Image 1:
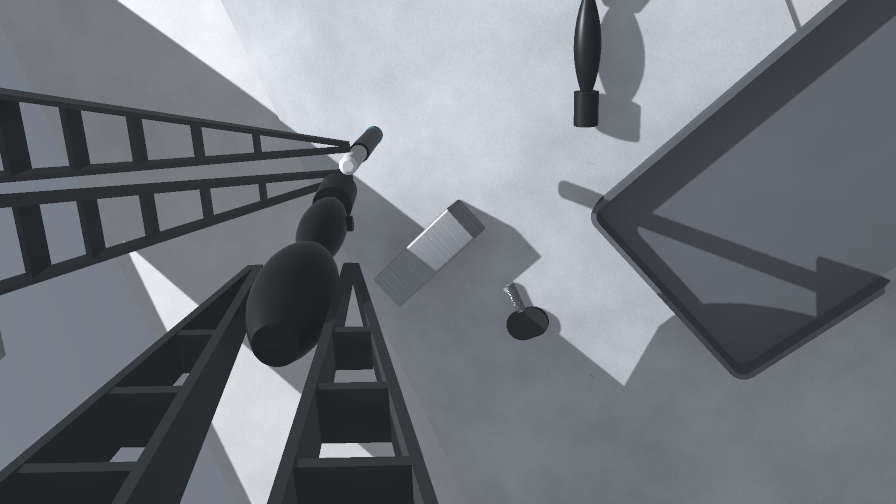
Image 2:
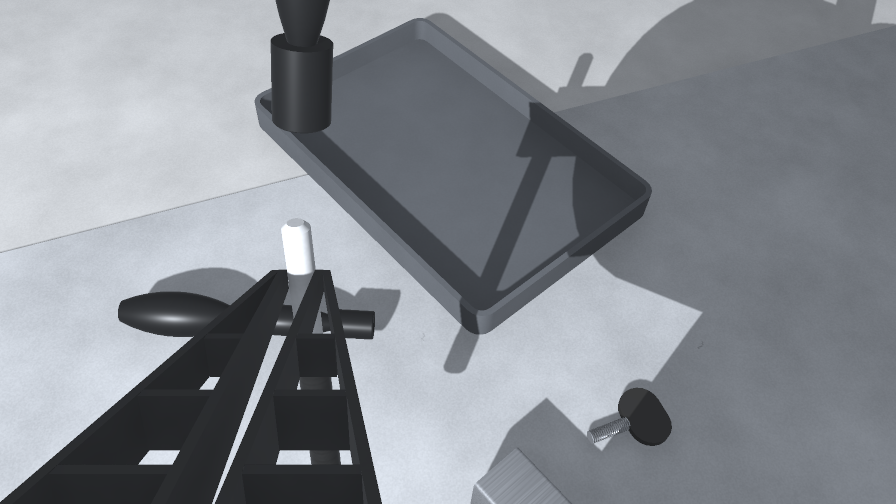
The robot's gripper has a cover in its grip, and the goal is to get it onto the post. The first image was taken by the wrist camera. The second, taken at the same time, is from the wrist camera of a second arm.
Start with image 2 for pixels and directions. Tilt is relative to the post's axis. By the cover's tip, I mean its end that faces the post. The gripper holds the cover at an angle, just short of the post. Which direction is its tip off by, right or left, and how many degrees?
Left, 6.2 degrees

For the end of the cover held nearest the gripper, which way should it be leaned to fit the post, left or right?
left

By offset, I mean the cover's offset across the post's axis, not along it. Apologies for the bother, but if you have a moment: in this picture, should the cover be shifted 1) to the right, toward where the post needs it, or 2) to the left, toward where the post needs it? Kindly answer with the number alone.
2

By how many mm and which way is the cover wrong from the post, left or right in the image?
3.6 mm right

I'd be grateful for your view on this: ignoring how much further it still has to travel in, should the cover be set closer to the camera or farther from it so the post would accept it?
farther

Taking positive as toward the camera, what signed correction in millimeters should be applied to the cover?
-1.1 mm

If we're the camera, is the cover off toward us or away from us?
toward us
